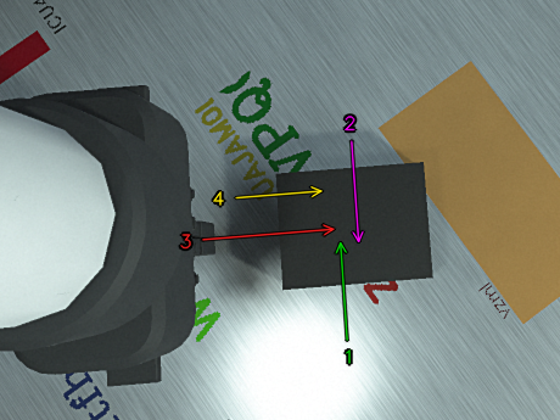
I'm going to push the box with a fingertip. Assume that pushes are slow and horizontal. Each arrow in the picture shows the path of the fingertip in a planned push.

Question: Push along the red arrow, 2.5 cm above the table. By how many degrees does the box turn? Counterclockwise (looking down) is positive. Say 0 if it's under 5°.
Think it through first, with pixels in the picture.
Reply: The push goes from (202, 239) to (333, 229).
In the picture, it goes mostly right.
The center of mass is at (356, 226).
The push's line passes through the center of mass.
Pushing right, through the center of mass, slides it with almost no turn.
Answer: 0
